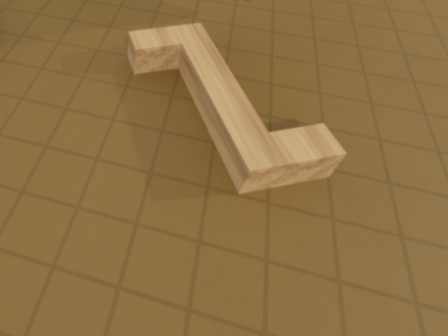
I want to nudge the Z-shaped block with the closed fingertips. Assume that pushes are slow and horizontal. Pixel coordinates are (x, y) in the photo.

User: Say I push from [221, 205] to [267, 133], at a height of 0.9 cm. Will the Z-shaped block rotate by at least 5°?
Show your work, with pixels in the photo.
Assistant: In the photo, it goes mostly up.
The center of mass is at [216, 95].
The push's line passes right of the center of mass.
Pushing up, right of the center of mass, turns it counterclockwise.
Answer: Yes
